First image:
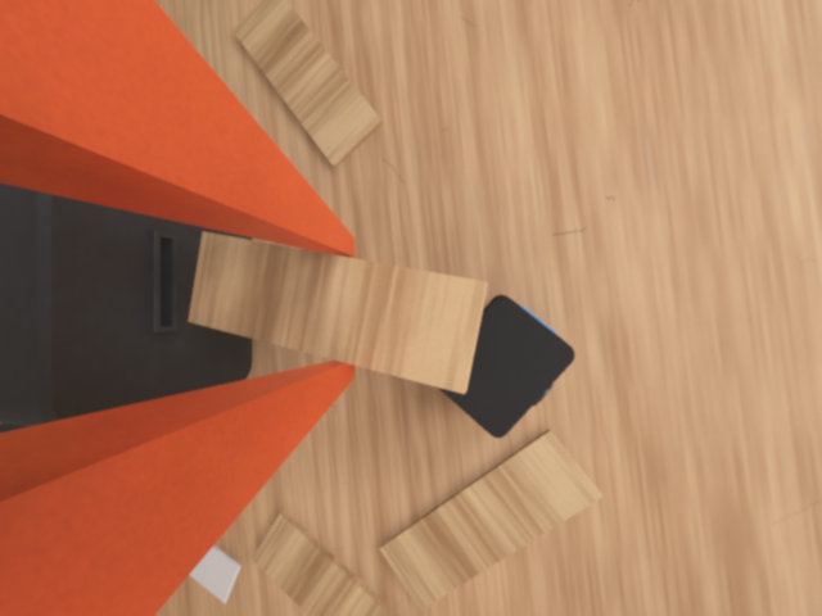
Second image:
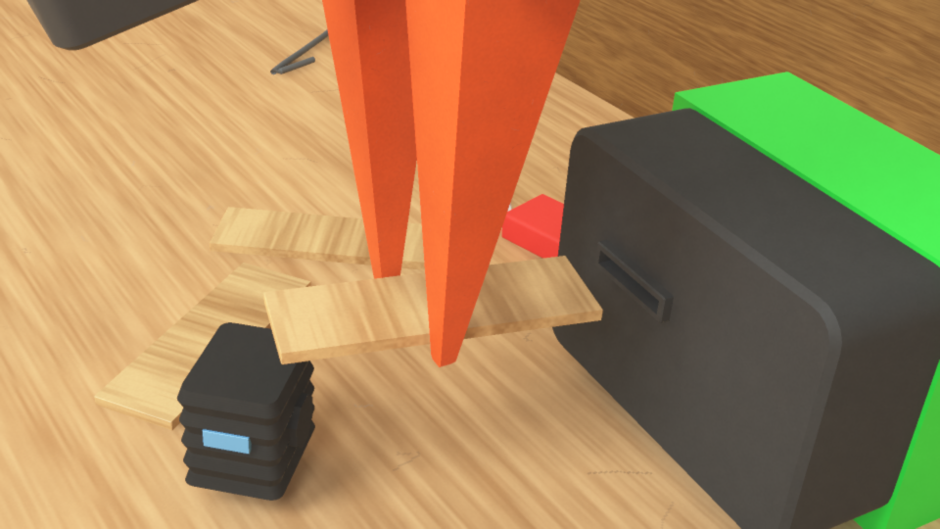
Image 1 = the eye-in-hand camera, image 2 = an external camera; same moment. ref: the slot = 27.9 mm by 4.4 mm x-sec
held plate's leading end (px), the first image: [199, 277]
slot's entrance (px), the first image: [166, 282]
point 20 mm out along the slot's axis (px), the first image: [218, 281]
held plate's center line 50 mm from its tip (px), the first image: [351, 310]
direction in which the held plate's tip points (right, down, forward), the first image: [-0.94, -0.20, 0.27]
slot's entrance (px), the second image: [627, 281]
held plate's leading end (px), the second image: [583, 286]
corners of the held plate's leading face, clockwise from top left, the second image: [565, 255], [603, 309], [601, 320], [564, 265]
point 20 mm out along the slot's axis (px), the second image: [566, 297]
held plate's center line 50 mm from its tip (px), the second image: [401, 310]
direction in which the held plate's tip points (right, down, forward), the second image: [0.96, -0.12, 0.27]
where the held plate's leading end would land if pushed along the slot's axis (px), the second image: [631, 274]
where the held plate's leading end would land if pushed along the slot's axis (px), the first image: [158, 278]
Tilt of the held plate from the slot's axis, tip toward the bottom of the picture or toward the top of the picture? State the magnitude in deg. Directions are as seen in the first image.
up, 11°
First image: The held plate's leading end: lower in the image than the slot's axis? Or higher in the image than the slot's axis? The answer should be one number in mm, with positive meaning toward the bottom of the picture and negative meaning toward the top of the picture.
-1.3
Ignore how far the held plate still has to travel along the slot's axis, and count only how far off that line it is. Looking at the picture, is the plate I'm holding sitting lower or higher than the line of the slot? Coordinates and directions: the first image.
higher
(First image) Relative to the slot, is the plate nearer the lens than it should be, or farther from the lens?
Nearer
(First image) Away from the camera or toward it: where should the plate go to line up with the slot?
Away from it
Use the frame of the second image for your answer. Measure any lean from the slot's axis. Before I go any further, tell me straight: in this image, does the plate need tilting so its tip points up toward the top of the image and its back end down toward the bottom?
Yes
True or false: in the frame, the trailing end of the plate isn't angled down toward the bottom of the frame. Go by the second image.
True
